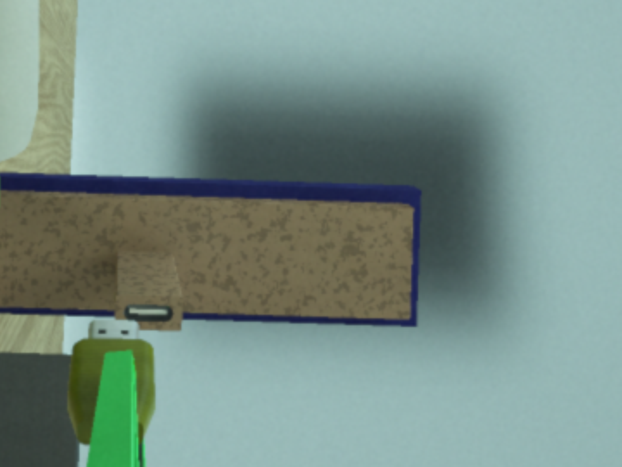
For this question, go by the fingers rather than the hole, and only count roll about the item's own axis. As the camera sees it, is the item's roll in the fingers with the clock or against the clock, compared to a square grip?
with the clock
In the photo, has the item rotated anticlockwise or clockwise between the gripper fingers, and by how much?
It has rotated 7.7° clockwise between the fingers.
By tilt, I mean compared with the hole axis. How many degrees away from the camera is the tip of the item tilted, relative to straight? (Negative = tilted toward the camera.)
-18.0°
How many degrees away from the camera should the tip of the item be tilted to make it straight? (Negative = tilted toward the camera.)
18.0°
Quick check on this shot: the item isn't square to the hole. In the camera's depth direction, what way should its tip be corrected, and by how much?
Away from the camera, 18.0°
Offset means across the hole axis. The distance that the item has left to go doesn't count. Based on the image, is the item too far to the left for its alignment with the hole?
Yes
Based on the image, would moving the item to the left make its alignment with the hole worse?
Yes
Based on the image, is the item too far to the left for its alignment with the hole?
Yes
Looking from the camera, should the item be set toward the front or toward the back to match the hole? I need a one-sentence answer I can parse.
It should be set toward the back.
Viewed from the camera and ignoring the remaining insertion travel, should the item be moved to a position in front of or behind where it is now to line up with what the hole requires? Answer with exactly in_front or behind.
behind
